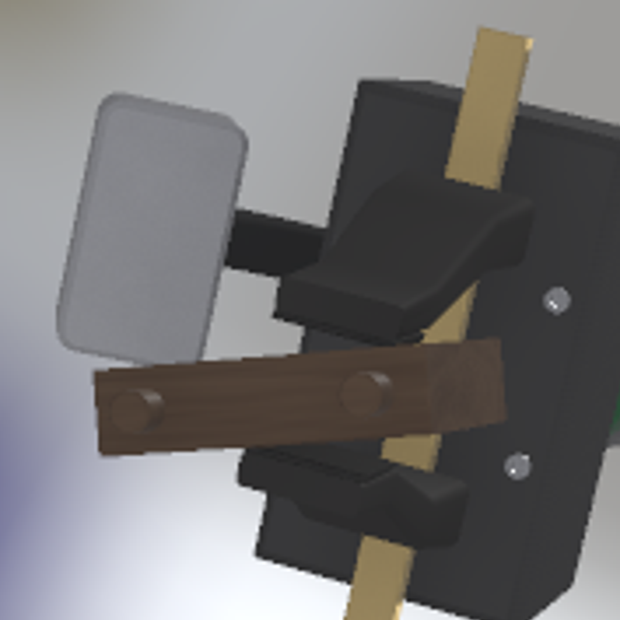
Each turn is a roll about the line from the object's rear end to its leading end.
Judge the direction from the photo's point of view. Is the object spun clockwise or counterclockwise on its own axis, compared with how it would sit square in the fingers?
Counterclockwise
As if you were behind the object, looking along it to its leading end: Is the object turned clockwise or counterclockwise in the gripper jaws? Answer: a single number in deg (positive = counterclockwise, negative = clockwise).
-19
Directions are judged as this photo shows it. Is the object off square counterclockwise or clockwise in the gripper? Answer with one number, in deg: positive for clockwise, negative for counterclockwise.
-19
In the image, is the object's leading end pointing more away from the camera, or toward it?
Toward
